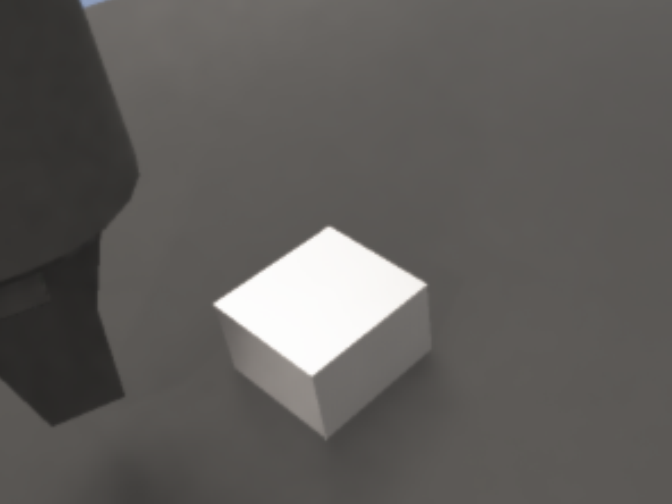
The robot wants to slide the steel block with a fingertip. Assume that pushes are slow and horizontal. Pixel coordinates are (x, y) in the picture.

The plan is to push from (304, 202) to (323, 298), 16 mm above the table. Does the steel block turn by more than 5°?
Yes
